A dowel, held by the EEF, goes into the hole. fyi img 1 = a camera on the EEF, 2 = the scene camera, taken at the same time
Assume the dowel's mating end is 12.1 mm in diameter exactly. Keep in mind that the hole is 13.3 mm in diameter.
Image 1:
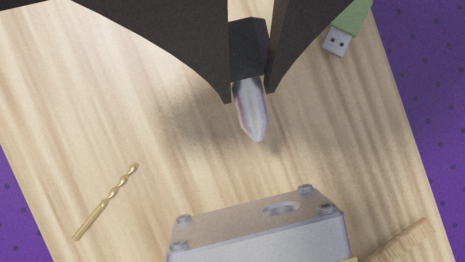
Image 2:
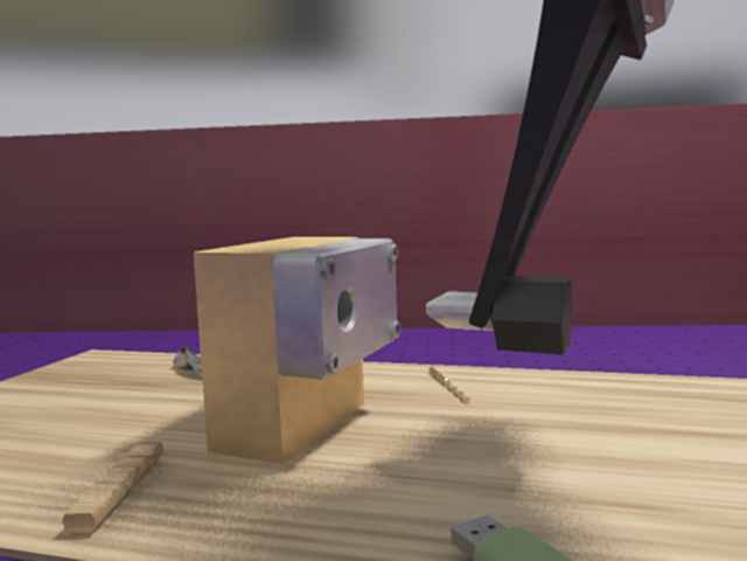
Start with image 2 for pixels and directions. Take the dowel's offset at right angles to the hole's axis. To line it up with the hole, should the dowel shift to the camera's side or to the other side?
the camera's side
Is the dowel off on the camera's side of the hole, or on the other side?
the other side
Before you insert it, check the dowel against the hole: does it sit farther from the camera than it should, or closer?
Farther
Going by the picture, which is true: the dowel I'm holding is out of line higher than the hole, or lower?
higher
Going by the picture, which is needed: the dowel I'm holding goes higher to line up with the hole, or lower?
lower
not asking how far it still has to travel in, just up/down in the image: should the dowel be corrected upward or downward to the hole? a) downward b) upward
a
